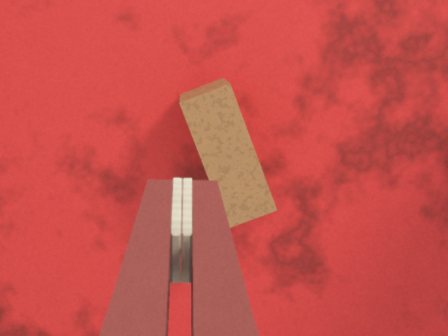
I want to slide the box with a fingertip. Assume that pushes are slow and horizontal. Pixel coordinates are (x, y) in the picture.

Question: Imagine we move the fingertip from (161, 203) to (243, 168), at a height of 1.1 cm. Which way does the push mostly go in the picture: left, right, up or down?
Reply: right

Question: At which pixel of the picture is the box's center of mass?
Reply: (225, 148)

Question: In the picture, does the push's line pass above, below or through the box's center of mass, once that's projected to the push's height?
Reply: Below it

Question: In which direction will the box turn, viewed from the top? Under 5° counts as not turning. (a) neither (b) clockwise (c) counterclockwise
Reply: c
